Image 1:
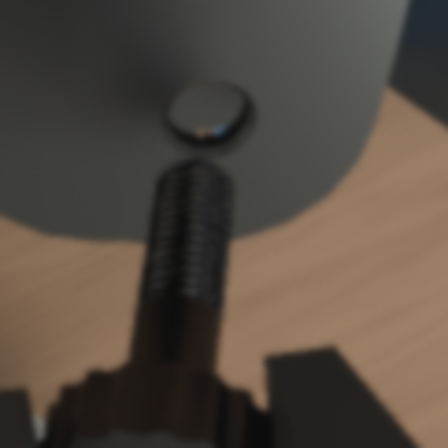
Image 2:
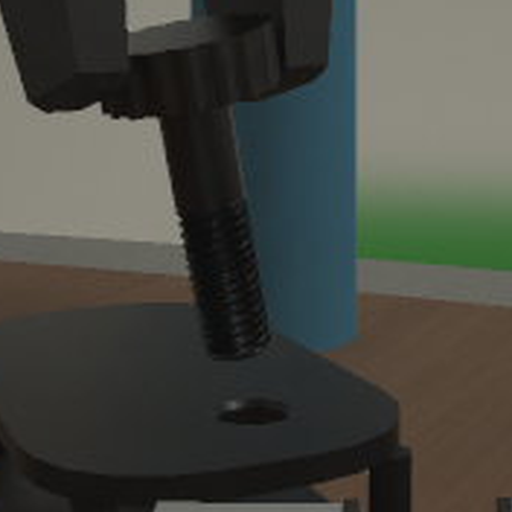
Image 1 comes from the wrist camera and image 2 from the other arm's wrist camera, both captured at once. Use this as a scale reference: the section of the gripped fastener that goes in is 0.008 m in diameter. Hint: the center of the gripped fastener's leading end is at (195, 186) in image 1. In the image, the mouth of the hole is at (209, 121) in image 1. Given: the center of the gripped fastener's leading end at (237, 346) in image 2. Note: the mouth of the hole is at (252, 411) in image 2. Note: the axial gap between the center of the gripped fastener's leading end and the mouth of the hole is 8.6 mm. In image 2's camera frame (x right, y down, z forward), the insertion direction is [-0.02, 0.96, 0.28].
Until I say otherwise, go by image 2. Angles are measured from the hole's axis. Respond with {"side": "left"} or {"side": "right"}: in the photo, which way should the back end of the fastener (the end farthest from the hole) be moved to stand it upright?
{"side": "right"}

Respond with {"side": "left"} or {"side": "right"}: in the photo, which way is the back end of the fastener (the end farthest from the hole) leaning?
{"side": "left"}

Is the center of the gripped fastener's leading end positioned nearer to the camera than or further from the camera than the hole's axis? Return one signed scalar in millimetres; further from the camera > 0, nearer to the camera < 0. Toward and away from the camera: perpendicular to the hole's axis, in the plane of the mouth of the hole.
-2.6

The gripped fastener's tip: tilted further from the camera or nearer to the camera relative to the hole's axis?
Further

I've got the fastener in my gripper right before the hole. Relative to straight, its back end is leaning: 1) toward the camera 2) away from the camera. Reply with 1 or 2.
1

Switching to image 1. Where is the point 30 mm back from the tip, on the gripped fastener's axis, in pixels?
(162, 439)

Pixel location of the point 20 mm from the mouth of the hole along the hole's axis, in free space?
(240, 250)

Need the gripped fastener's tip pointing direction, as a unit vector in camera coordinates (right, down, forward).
[0.14, -0.67, 0.73]

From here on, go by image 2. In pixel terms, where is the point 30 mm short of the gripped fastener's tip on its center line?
(190, 89)

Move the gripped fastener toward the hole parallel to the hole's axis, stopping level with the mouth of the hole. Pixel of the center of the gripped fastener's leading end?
(239, 418)

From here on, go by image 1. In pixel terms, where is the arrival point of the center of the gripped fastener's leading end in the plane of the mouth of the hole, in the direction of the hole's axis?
(184, 135)

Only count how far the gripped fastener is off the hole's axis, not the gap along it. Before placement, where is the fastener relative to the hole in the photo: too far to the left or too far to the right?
It's too far to the left.

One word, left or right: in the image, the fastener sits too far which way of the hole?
left
